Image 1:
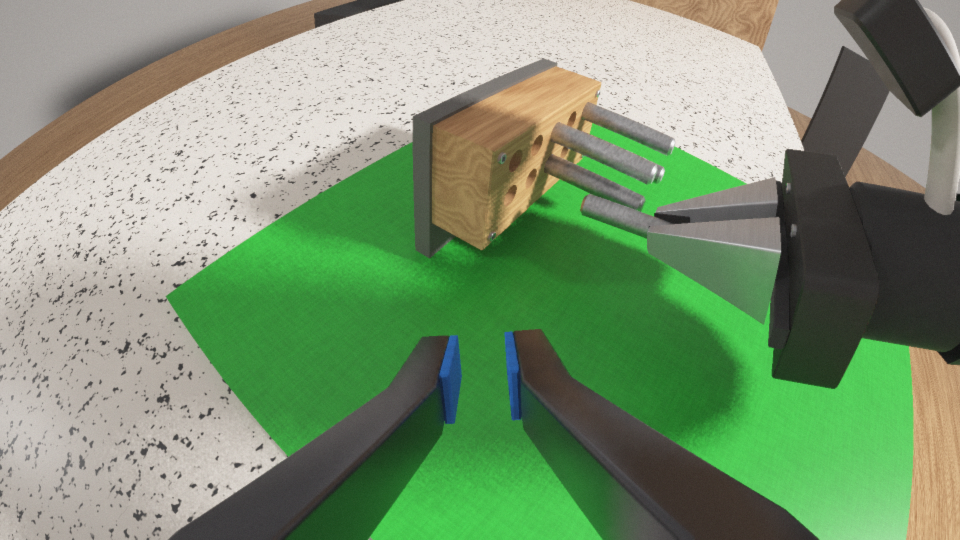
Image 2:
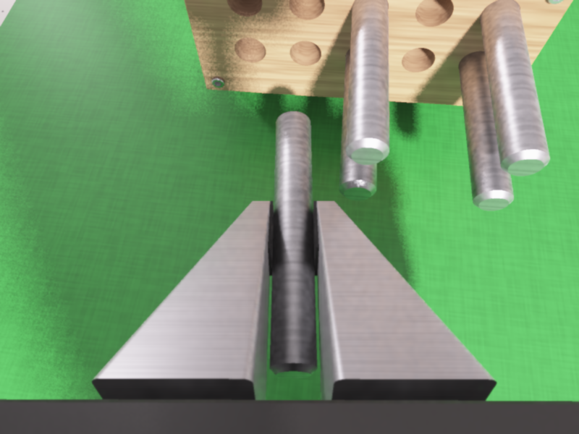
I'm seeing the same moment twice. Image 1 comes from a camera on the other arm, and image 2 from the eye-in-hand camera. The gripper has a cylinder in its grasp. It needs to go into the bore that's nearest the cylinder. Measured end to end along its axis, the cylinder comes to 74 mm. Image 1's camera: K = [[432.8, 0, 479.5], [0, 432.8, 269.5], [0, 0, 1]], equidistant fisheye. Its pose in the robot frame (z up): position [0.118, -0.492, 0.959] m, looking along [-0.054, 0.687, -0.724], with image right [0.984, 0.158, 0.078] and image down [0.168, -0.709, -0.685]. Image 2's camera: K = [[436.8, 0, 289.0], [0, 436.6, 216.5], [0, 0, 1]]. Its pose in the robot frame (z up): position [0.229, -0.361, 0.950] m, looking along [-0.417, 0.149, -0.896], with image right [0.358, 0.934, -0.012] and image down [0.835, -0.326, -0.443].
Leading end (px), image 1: (583,203)
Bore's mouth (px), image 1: (531,178)
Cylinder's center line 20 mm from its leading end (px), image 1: (624,218)
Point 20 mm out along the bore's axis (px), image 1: (567,195)
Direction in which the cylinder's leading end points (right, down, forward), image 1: [-0.86, -0.36, 0.36]
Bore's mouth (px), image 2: (305,53)
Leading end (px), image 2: (293,120)
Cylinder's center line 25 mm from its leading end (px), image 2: (293,187)
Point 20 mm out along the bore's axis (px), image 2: (300,99)
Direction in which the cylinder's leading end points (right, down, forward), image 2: [0.00, -0.86, 0.51]
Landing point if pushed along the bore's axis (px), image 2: (301,51)
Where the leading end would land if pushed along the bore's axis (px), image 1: (529,178)
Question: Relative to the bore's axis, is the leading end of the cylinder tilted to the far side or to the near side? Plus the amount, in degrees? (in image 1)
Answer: 1° to the near side
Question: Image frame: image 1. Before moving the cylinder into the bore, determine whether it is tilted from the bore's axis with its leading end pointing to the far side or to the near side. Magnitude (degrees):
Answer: 1° to the near side
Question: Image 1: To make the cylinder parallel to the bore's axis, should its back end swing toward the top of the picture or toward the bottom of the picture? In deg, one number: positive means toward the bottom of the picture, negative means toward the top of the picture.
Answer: 7
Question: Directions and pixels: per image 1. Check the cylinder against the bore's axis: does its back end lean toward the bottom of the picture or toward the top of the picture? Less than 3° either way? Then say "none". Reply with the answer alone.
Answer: Up
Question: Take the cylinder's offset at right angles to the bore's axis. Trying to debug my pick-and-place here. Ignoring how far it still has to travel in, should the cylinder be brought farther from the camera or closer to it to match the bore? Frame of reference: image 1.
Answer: Farther
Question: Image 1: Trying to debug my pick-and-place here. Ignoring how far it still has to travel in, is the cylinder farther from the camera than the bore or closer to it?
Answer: Closer
